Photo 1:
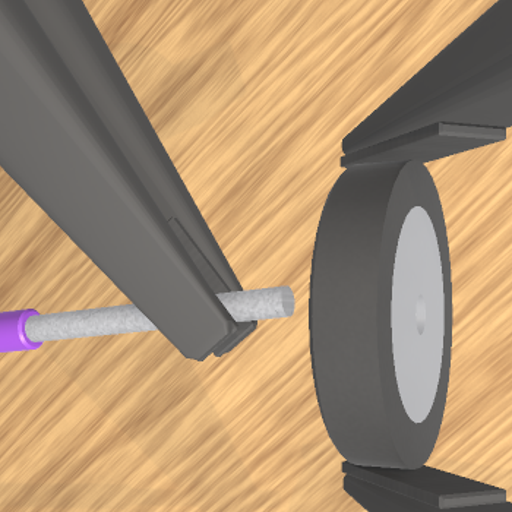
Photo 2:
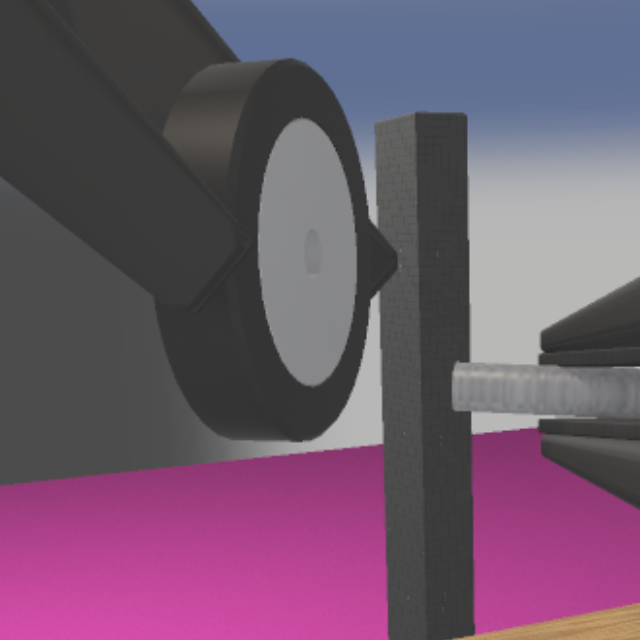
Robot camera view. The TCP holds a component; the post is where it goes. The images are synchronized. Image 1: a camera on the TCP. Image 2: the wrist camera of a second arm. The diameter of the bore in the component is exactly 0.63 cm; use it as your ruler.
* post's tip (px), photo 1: (288, 301)
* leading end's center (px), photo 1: (359, 314)
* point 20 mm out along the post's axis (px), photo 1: (390, 290)
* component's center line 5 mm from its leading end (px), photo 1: (390, 314)
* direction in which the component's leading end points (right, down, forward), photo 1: [-0.90, 0.00, 0.44]
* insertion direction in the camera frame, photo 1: [-0.88, 0.09, 0.47]
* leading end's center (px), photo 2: (313, 254)
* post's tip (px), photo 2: (455, 386)
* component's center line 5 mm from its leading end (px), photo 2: (277, 255)
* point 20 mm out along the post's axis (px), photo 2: (298, 379)
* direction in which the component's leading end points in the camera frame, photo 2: [0.96, 0.02, -0.29]
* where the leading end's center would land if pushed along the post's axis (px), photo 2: (465, 256)
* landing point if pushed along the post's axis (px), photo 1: (252, 325)
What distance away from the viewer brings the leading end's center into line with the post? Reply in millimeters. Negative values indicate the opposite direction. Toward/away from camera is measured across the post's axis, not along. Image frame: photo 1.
16.0
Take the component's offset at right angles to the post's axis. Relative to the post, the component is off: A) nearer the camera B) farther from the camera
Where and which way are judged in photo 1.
A
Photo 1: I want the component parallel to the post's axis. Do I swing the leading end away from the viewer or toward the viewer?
away
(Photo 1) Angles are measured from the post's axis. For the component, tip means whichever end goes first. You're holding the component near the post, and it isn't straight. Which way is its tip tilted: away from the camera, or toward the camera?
toward
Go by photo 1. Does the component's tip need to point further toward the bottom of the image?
Yes
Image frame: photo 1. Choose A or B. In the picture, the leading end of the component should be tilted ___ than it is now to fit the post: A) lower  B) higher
A
